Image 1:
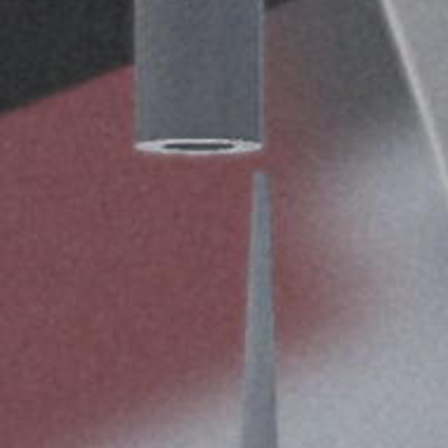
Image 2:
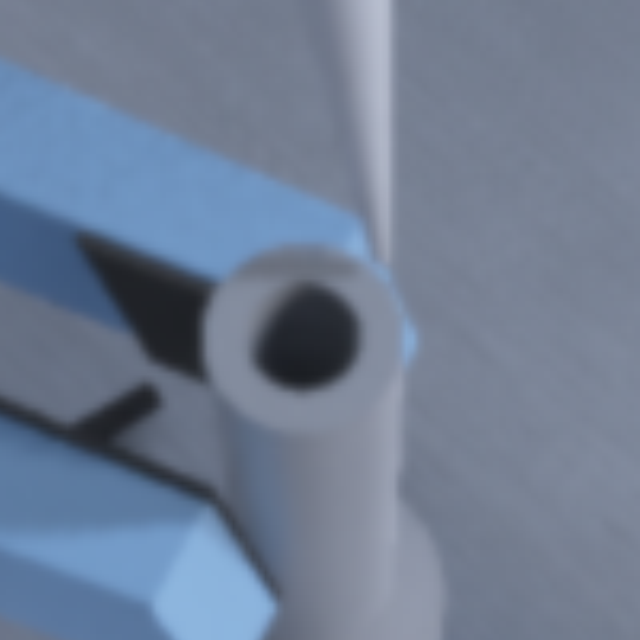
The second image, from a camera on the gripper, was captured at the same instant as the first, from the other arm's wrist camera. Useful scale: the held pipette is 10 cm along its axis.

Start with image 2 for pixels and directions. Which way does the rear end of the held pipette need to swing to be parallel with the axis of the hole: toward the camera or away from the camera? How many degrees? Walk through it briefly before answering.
Tip at (380, 255)
20 mm back along its center line: (360, 112)
If it were straight, that would be at (383, 120)
The difference has a component of 8.6 px away from the camera
At about 18.04 px/mm, that's 8.6 / 18.04 = 0.5 mm
Its rear end leans asin(0.5 / 20) = 1° that way, so its tip points toward the camera
Answer: Toward, 1 deg
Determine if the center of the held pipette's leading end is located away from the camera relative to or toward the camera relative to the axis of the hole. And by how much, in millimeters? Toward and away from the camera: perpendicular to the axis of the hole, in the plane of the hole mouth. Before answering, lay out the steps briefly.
Image 2: tip at (380, 255), hole at (303, 336)
Image 1: tip at (260, 173), hole at (198, 146)
Let g be the gap along the axis, d the offset away from image 2's camera, and s the offset to the right in image 2
s ≈ 4.5 mm
In image 2 it looks 4.4 mm out along the axis: 0.32 g + 0.95 d - 0.03 s = 4.4
In image 1 it looks 2.4 mm out along the axis: 0.99 g - 0.05 d + 0.1 s = 2.4
Solving: g = 2.2 mm, d = 4.0 mm
Answer: Away, 4.0 mm
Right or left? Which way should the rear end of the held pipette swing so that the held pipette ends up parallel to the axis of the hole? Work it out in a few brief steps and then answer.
Tip at (380, 255)
20 mm back along its center line: (360, 112)
If it were straight, that would be at (383, 120)
The difference has a component of 23.1 px left
At about 19.39 px/mm, that's 23.1 / 19.39 = 1.2 mm
Its rear end leans asin(1.2 / 20) = 3° that way, so its tip points right
Answer: Right
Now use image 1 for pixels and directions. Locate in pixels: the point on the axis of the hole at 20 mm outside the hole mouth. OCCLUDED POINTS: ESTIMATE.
(198, 367)
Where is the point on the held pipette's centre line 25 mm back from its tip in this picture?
(259, 445)
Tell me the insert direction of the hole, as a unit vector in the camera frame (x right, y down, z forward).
[0.00, -1.00, -0.01]
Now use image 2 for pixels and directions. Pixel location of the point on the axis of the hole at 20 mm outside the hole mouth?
(298, 212)
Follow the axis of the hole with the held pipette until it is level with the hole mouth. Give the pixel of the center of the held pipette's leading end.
(380, 268)
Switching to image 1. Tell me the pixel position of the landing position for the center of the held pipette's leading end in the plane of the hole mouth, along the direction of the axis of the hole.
(260, 149)
